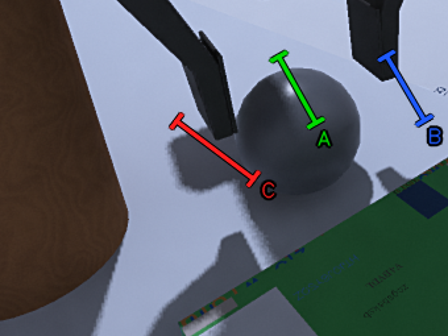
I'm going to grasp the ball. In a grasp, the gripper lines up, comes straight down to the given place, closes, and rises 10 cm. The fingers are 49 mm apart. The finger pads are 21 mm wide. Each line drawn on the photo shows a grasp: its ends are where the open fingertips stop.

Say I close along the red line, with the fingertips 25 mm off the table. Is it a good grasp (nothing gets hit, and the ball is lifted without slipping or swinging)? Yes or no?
No
